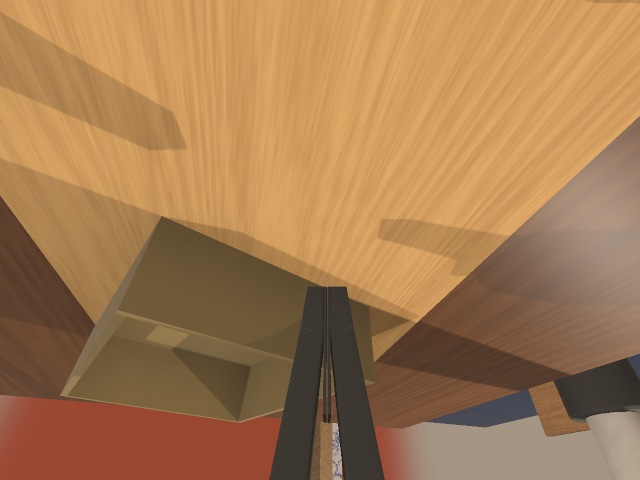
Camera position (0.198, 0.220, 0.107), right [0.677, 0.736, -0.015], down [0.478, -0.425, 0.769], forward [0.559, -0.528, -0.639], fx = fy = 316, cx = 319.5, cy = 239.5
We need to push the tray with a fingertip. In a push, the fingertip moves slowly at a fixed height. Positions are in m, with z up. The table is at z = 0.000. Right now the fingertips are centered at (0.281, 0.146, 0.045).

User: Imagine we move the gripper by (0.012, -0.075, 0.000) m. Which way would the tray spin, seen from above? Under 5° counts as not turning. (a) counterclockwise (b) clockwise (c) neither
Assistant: c
